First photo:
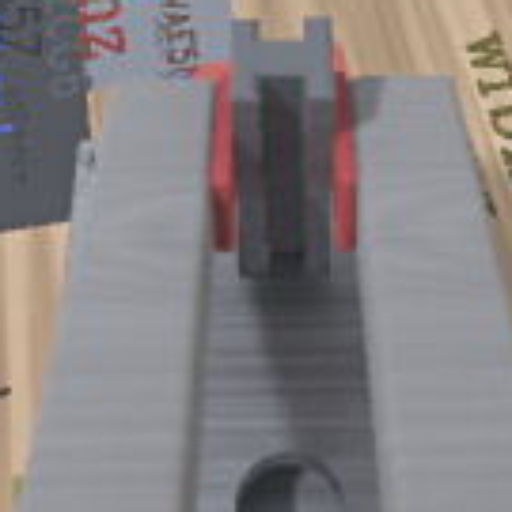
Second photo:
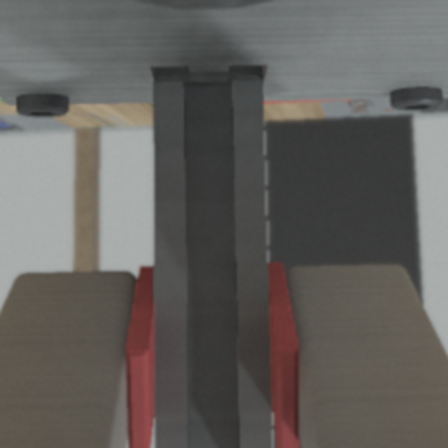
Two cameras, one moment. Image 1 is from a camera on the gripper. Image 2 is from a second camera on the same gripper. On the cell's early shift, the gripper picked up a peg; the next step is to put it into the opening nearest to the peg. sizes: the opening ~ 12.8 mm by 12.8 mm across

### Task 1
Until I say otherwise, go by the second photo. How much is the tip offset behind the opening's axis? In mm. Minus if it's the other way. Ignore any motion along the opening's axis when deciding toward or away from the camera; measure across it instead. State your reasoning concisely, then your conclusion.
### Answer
The second photo: tip at x=208, y=84, opening at x=209, y=76
The first photo: tip at x=285, y=237, opening at x=284, y=235
Let g be the gap along the axis, d the offset away from the second photo's camera, and s the offset to the right in the second photo
s ≈ -0.1 mm
In the second photo it looks 0.9 mm out along the axis: 0.98 g + 0.19 d = 0.9
In the first photo it looks -0.2 mm out along the axis: 0.48 g + 0.88 d = -0.2
Solving: g = 1.1 mm, d = -0.8 mm
Final answer: -0.8
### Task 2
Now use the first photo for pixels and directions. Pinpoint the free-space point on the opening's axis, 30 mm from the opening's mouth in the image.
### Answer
x=282, y=118
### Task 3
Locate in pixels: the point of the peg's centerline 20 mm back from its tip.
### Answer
x=284, y=162
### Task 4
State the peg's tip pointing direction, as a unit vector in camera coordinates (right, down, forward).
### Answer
[0.01, 0.66, 0.75]
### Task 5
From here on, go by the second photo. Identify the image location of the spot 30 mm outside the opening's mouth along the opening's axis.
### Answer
x=213, y=349
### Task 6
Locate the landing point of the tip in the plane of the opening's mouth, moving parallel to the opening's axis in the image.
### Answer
x=208, y=75
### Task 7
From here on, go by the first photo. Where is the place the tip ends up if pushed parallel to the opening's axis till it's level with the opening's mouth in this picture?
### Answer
x=285, y=240
